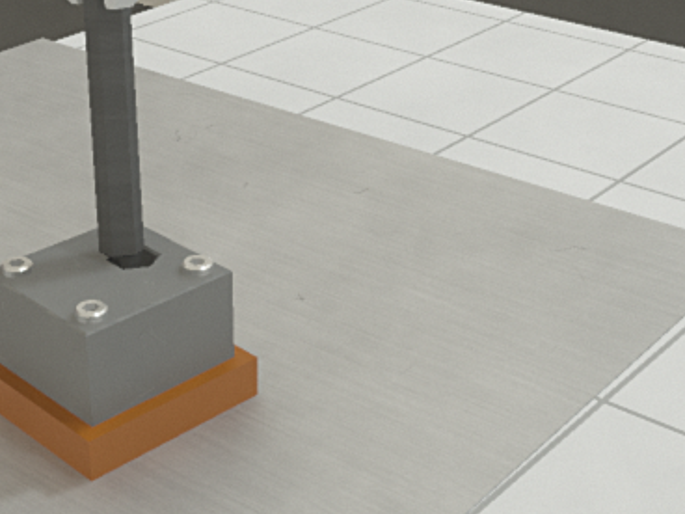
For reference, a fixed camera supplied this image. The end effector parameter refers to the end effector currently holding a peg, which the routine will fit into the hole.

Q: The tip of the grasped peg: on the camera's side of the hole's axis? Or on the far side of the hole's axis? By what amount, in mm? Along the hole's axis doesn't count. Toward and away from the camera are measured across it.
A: Far side, 1.2 mm
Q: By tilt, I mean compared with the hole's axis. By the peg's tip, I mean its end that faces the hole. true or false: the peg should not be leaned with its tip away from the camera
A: false
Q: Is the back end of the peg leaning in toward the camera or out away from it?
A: away
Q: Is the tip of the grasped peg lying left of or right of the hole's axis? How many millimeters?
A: Left, 2.6 mm
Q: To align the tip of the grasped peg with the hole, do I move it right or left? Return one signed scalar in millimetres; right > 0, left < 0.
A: +2.6
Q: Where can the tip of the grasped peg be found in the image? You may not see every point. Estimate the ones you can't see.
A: (121, 252)
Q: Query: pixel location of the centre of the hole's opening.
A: (133, 257)
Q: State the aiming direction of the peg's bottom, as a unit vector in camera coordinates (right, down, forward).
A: [0.03, 0.97, 0.25]
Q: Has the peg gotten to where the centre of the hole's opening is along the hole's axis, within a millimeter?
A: Yes
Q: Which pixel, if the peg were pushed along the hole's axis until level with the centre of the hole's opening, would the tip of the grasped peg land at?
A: (122, 255)
